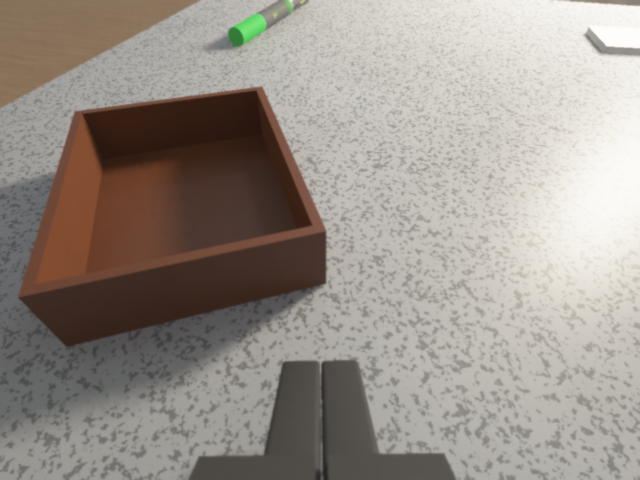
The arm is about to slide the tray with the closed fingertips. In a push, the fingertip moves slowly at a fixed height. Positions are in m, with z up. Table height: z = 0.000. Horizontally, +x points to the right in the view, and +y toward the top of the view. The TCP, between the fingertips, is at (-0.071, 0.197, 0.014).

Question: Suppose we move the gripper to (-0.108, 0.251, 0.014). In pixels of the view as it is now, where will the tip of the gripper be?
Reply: (227, 245)

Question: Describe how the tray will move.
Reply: It slides along with almost no turn.

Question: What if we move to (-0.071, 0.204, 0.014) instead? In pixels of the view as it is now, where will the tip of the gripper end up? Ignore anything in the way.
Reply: (321, 352)

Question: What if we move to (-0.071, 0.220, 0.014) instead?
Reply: (321, 309)
